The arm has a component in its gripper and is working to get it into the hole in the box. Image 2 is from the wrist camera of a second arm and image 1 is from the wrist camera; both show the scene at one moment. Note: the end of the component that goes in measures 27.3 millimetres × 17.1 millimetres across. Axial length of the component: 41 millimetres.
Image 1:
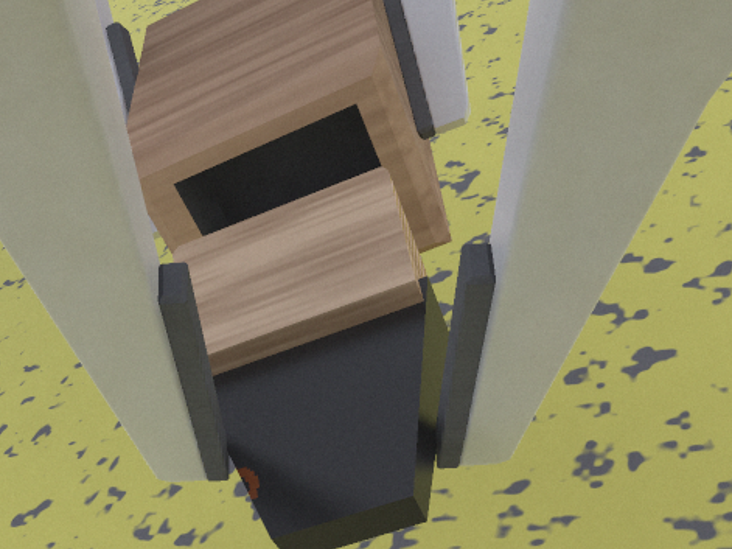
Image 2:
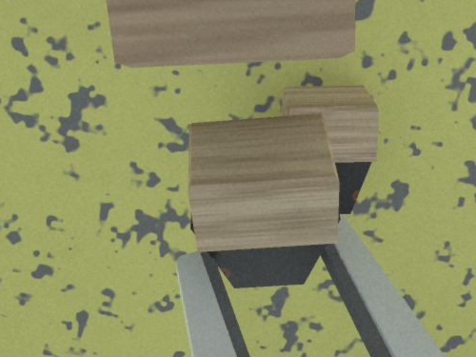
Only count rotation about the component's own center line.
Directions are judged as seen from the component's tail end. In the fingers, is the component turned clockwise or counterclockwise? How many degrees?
18° counterclockwise
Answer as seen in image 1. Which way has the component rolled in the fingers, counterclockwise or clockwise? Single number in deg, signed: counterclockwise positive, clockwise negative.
18
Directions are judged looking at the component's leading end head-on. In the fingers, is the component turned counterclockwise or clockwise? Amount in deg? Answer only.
18° clockwise
